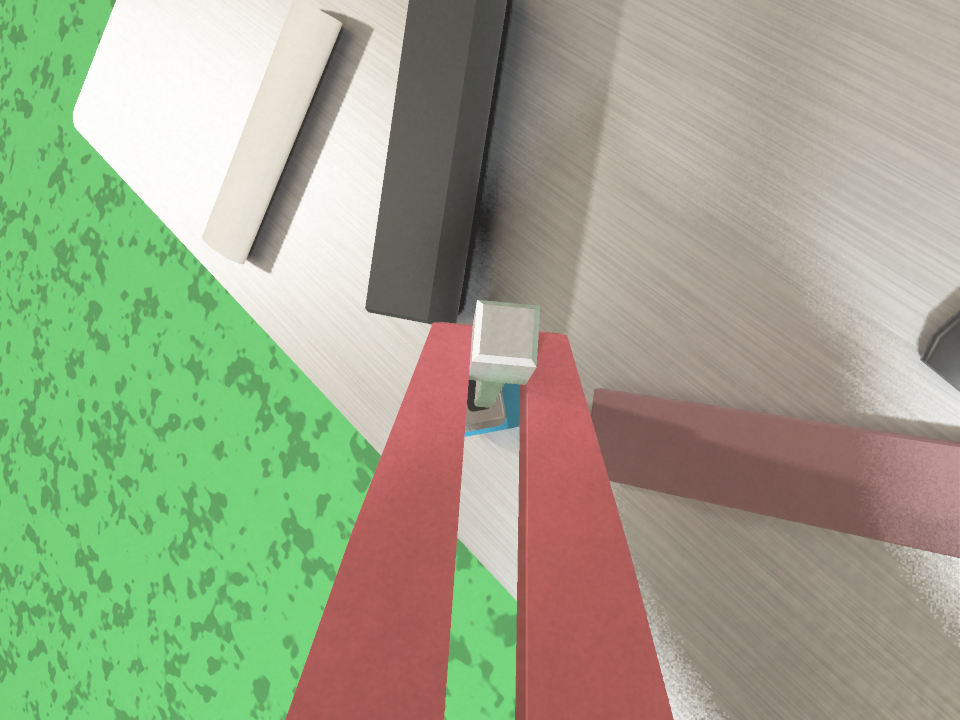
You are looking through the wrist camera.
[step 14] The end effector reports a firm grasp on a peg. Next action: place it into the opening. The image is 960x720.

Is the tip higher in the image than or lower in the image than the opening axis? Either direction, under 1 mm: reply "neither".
neither
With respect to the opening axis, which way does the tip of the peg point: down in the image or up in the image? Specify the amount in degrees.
Down, 8.0°
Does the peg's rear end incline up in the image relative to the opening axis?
Yes
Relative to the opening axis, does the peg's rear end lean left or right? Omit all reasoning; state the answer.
Right
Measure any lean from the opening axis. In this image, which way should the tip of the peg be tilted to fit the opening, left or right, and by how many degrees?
Right, 1.8 degrees
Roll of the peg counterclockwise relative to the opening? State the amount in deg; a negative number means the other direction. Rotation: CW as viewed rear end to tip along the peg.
-15.2
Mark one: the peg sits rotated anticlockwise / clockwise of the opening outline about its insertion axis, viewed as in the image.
clockwise
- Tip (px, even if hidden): (485, 392)
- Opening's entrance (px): (477, 393)
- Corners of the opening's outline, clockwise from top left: (462, 378), (485, 373), (491, 408), (468, 412)
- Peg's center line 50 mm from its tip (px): (506, 332)
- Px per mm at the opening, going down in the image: 4.2
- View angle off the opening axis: 3.1°
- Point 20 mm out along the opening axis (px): (479, 388)
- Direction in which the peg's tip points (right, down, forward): [-0.06, 0.24, 0.97]
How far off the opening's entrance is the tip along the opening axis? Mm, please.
Hard to tell when looking along the axis: probably 0 to 10 mm. A side view would help.
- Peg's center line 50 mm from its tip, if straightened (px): (497, 376)
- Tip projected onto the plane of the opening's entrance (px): (484, 392)
